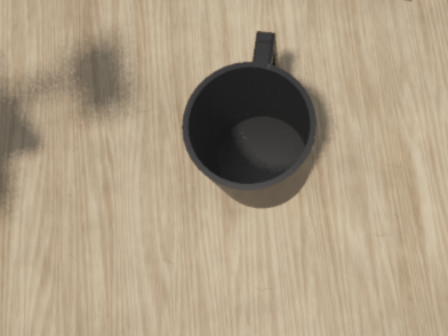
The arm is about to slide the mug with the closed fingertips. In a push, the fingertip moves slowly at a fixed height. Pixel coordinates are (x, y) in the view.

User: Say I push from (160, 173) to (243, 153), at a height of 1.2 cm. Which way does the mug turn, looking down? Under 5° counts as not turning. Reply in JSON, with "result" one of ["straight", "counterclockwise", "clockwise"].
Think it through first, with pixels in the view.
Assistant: In the view, it goes mostly right.
The center of mass is at (259, 138). Projected to the push's height, it's at (262, 149).
The push's line passes through the center of mass.
Pushing right, through the center of mass, slides it with almost no turn.
Answer: {"result": "straight"}
